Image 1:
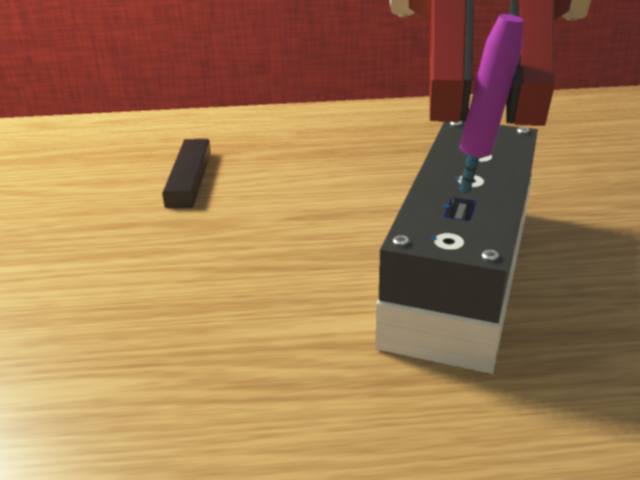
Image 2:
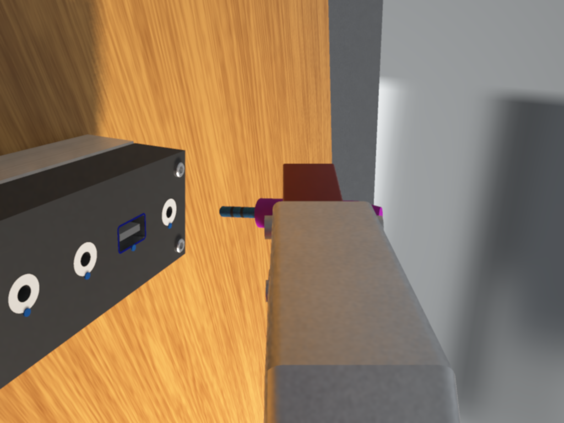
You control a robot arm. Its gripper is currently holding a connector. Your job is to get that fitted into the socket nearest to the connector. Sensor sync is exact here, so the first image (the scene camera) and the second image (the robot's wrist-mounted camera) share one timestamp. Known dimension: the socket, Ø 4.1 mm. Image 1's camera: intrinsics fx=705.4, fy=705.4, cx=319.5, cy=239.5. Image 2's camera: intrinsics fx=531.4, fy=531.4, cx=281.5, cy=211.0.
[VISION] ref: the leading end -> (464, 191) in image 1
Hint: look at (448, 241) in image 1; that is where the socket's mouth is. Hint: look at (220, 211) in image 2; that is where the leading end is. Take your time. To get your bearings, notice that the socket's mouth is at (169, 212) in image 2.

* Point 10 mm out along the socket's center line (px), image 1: (451, 214)
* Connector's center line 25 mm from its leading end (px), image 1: (485, 114)
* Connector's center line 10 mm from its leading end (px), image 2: (248, 212)
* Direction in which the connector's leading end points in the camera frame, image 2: [-0.93, -0.03, 0.36]
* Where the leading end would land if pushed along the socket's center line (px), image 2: (169, 202)
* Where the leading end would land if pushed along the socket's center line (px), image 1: (459, 244)
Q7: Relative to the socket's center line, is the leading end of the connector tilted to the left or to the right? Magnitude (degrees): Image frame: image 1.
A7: Left, 8 degrees
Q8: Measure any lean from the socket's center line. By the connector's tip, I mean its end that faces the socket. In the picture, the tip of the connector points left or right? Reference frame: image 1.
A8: left
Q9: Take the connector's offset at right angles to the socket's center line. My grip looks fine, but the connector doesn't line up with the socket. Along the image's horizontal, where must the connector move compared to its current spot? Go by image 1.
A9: To the left of it.
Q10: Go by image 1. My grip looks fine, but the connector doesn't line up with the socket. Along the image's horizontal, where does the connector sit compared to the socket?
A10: To the right of it.
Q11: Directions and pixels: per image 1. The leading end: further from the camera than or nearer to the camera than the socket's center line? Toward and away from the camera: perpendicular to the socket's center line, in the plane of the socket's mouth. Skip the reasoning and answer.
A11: Nearer
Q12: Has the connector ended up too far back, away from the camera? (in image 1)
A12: No
